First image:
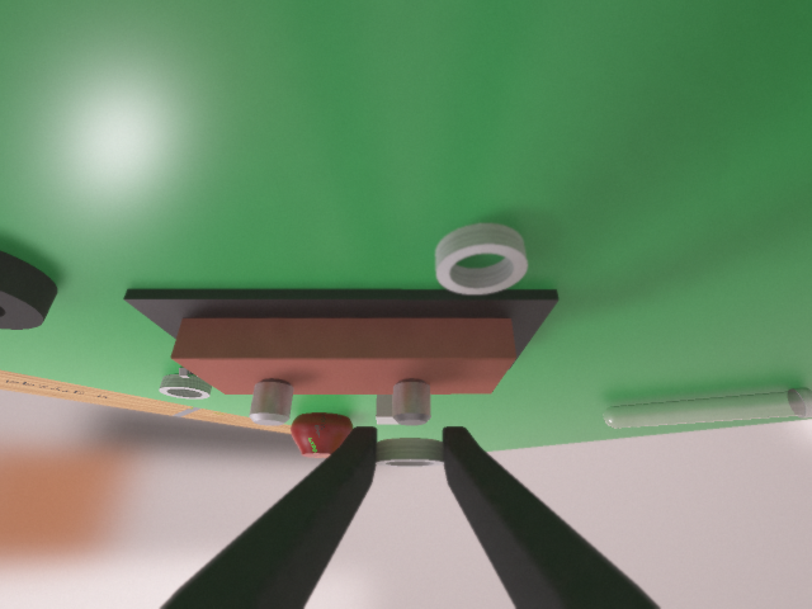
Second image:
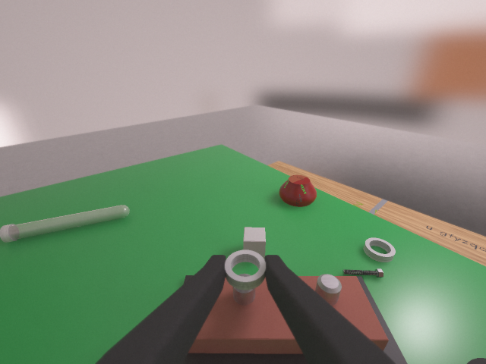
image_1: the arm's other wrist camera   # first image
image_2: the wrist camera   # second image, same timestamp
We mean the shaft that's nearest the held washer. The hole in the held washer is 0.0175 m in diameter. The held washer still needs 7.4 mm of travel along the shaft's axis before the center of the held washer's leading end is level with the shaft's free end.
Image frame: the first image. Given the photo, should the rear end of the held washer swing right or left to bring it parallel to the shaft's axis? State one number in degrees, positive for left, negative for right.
0
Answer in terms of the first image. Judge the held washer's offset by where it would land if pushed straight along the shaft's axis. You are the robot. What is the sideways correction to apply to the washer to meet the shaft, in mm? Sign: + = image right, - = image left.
+0.8 mm
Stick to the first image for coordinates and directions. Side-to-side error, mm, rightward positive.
-0.8 mm
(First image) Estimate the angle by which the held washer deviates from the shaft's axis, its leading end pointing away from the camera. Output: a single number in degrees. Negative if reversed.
0
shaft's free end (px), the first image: (411, 422)
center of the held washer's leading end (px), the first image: (409, 443)
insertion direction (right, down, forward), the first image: [0.00, -0.88, 0.47]
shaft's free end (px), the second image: (244, 280)
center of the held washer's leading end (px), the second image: (245, 272)
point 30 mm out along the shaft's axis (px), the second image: (243, 244)
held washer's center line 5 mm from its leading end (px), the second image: (245, 267)
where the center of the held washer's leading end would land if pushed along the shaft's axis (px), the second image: (245, 281)
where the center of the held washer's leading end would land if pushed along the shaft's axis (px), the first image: (409, 422)
